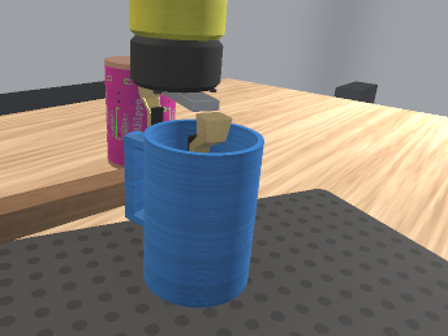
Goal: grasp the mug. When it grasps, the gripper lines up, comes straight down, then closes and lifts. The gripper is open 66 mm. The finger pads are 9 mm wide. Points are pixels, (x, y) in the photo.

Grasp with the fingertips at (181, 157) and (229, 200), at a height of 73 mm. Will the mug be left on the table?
Yes.
